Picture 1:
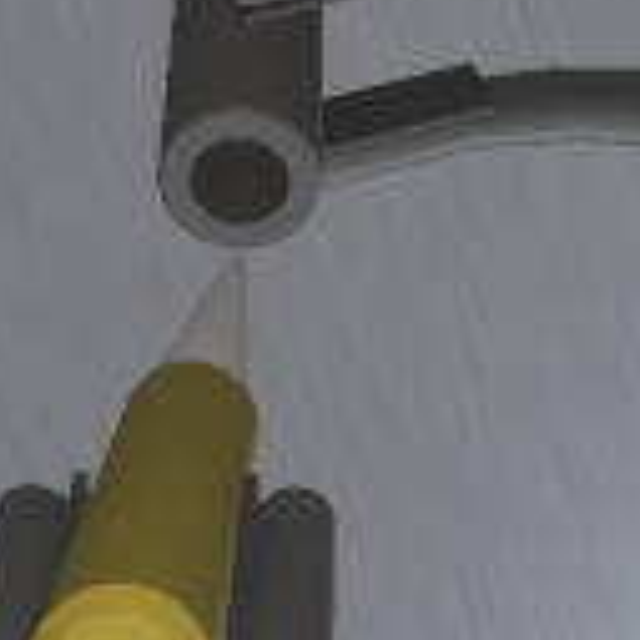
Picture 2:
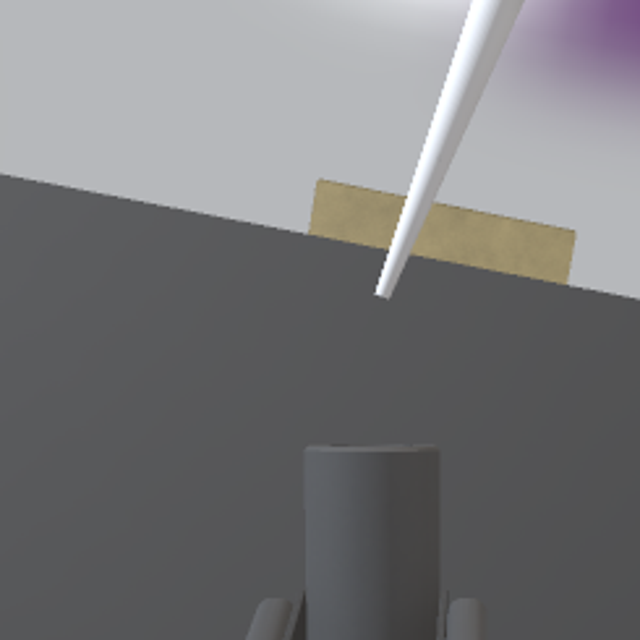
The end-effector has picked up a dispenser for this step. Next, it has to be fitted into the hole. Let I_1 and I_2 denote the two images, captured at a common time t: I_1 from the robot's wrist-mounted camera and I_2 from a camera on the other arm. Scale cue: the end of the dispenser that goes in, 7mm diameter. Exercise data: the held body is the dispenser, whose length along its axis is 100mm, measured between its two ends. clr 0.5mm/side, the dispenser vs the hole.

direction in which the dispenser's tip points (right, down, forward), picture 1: [0.00, -0.27, 0.96]
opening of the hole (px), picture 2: (372, 445)
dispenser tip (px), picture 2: (382, 296)
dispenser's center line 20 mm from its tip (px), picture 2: (463, 89)
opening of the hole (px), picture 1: (239, 181)
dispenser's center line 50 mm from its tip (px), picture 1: (195, 411)
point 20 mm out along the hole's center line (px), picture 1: (231, 322)
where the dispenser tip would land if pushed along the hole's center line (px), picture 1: (242, 169)
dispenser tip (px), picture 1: (237, 264)
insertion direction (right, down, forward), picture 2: [0.00, 0.99, 0.14]
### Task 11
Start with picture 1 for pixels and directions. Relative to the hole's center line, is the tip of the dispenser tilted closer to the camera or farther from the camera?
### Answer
farther
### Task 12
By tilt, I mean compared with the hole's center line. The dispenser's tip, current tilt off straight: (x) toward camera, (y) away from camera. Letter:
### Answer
y
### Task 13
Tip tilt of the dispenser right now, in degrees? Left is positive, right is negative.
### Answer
-2°
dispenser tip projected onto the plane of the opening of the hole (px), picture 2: (383, 445)
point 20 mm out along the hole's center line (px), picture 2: (369, 230)
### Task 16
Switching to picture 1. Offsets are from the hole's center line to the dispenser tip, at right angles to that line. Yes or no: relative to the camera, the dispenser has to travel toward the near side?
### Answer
No
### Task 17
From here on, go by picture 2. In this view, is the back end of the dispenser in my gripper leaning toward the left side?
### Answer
No
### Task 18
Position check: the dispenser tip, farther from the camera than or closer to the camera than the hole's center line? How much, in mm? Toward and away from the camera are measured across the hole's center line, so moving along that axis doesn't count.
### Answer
0 mm
